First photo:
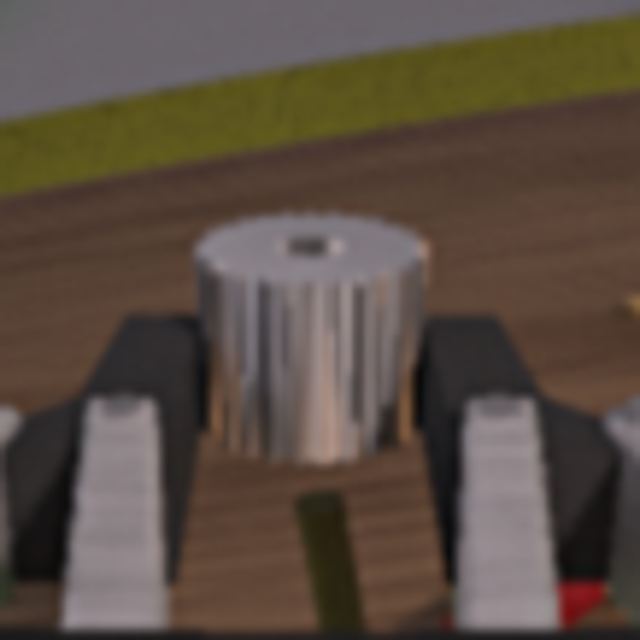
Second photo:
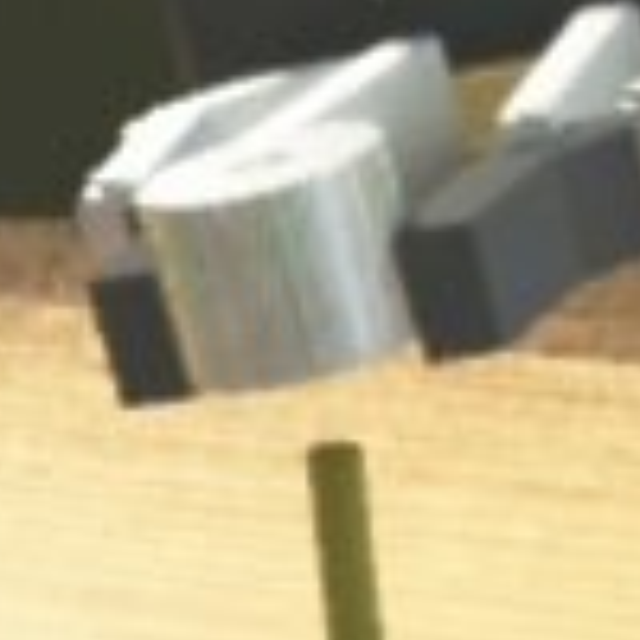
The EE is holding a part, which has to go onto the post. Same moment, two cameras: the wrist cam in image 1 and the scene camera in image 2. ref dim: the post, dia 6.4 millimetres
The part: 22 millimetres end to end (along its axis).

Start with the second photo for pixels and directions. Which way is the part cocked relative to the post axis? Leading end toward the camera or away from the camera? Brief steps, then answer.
If it were straight, the part would be seen about 72° from end-on
It's seen about 76° from end-on
Its upper end leans 76 - 72 = 4° away from the camera, so its leading end points toward the camera
So: toward
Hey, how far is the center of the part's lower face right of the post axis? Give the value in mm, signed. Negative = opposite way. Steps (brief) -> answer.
Leading end at (311, 351), post at (333, 449)
Gap along the axis ≈ 11.7 mm
Pushed straight on, it lands at (323, 452)
Its miss has a component of 10.9 px left
Scale that way ≈ 9.22 px/mm
Offset = 10.9 / 9.22 = 1.2 mm
So: -1.2
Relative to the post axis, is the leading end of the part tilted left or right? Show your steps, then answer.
Leading end at (311, 351)
20 mm back along its center line: (262, 177)
If it were straight, that would be at (291, 175)
The difference has a component of 29.1 px left
At about 9.43 px/mm, that's 29.1 / 9.43 = 3.1 mm
Its upper end leans asin(3.1 / 20) = 9° that way, so its leading end points right
So: right
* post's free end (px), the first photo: (319, 501)
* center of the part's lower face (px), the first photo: (311, 414)
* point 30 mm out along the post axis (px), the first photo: (276, 279)
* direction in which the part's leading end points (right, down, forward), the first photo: [0.00, 0.92, 0.39]
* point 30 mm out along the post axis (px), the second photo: (304, 188)
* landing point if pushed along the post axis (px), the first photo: (326, 497)
